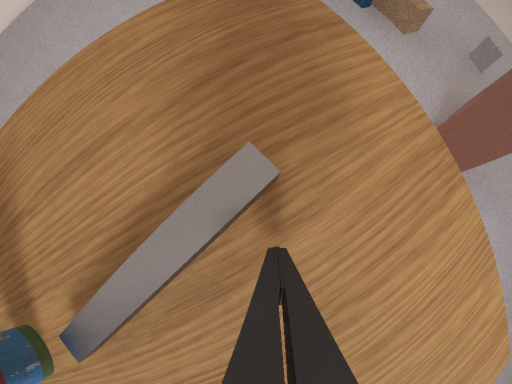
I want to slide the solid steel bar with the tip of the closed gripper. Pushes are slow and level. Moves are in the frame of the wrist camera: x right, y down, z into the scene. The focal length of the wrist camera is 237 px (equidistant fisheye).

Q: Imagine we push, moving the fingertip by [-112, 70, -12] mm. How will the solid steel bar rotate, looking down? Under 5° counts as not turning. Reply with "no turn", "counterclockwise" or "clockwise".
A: no turn

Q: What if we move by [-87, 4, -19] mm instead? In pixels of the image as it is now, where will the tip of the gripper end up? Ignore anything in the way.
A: [94, 264]

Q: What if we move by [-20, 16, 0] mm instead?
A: [234, 285]

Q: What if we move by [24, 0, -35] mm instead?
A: [350, 278]

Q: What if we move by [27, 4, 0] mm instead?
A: [329, 262]

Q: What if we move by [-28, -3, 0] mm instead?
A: [218, 249]
